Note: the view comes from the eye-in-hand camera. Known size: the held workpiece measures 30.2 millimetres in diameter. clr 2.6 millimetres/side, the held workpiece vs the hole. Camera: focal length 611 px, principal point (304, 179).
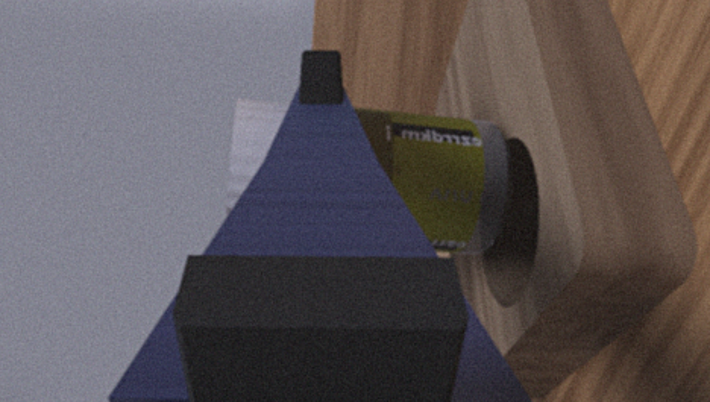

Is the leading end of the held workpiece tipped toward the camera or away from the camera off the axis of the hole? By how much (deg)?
away, 5 degrees
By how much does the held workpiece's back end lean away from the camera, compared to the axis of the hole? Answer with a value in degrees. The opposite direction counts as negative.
-5
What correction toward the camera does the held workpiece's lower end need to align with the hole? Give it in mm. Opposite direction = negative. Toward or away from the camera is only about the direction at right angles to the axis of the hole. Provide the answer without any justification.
9.8
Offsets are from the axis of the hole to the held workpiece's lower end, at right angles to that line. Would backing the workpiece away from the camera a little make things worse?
Yes
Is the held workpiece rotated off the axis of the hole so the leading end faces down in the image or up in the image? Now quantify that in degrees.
down, 1 degree
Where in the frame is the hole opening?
(506, 221)
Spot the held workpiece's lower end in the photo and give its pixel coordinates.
(487, 188)
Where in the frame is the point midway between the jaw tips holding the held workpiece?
(320, 145)
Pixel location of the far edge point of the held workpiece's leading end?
(466, 188)
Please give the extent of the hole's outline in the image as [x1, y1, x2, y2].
[480, 137, 539, 307]
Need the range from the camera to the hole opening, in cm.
13.6 cm
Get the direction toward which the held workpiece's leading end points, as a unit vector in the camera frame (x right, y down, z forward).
[0.99, 0.09, 0.10]
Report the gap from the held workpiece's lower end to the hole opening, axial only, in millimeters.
1.3 mm
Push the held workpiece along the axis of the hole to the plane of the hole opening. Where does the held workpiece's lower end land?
(493, 189)
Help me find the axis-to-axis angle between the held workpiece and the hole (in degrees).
5 degrees
